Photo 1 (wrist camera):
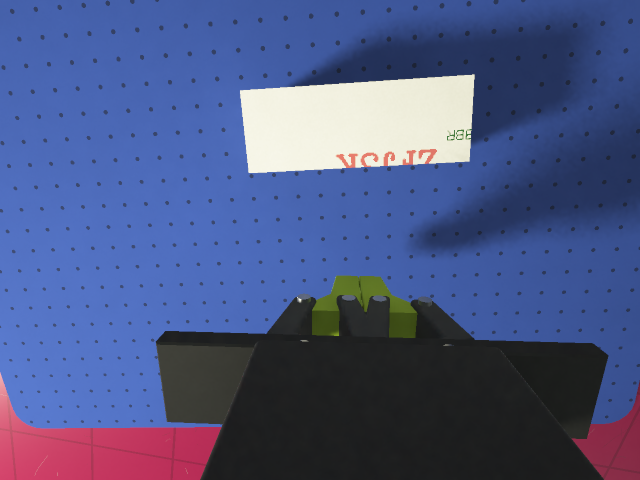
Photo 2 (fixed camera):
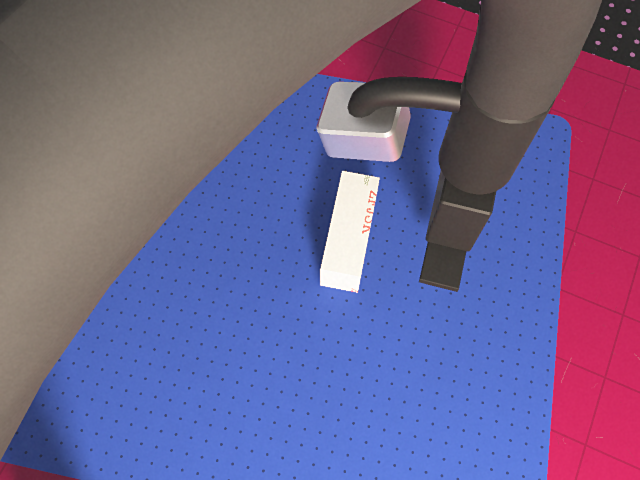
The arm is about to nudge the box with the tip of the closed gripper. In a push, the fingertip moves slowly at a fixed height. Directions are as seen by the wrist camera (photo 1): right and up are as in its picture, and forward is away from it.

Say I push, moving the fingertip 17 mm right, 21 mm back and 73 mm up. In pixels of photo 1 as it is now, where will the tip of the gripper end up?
(411, 92)

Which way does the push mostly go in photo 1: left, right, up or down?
up

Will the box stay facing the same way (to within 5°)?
No.

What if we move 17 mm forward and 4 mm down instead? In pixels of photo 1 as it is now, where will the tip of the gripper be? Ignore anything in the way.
(354, 291)

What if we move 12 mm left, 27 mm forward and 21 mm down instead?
(328, 322)

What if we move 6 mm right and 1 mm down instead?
(371, 290)
